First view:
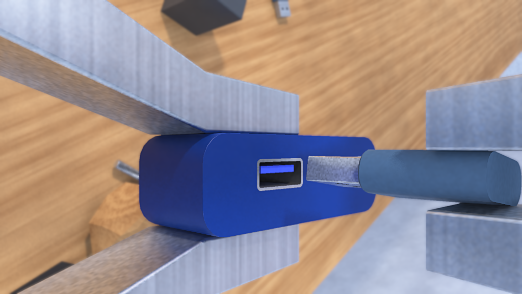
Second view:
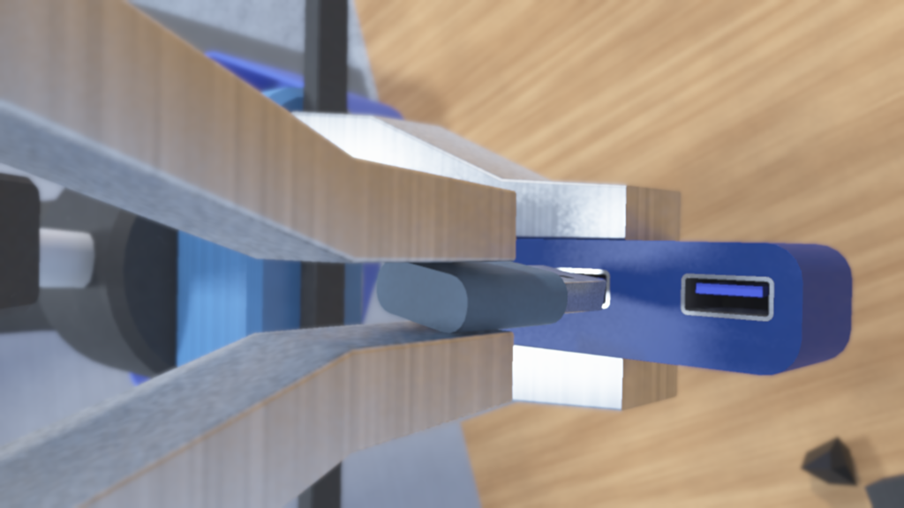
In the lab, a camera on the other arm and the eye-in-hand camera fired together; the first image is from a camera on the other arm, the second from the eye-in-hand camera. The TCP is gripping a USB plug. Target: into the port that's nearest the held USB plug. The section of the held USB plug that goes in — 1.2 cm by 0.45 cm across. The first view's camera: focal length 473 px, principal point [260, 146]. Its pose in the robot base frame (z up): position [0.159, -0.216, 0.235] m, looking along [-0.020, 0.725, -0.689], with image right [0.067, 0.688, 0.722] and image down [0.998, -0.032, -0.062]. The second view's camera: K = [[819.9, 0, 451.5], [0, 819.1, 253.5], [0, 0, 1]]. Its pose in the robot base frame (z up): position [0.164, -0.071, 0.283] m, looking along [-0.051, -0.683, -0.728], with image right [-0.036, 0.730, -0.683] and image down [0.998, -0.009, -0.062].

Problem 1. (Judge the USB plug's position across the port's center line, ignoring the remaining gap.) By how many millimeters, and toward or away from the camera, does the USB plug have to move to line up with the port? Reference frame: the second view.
4.7 mm away from the camera.
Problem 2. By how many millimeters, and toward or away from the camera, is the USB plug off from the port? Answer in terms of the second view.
4.7 mm toward the camera.
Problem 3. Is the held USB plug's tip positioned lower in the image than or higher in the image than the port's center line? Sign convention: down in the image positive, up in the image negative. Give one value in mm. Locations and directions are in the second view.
0.0
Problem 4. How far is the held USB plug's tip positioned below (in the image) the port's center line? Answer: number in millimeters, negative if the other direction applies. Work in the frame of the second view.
0.0
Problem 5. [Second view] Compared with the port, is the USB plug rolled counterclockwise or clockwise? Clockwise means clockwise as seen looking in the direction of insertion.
clockwise
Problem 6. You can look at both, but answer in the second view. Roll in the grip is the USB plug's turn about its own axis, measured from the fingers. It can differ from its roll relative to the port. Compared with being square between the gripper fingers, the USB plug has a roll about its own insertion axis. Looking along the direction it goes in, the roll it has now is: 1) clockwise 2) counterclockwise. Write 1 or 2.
1
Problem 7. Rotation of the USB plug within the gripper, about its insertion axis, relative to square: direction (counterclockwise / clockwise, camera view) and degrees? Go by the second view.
clockwise, 9°
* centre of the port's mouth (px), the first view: [280, 173]
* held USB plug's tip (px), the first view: [325, 171]
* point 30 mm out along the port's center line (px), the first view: [430, 181]
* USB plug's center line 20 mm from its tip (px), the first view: [426, 176]
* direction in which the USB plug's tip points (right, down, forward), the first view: [-0.72, 0.00, 0.69]
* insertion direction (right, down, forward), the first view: [-0.72, 0.00, 0.69]
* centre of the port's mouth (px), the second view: [573, 287]
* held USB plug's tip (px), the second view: [571, 287]
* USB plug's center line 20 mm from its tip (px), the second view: [483, 291]
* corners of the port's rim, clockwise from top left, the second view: [543, 270], [607, 273], [606, 304], [542, 299]
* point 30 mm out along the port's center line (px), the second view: [443, 293]
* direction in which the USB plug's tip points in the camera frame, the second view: [0.69, 0.00, 0.73]
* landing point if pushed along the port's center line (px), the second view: [598, 285]
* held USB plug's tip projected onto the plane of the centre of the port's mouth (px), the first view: [296, 170]
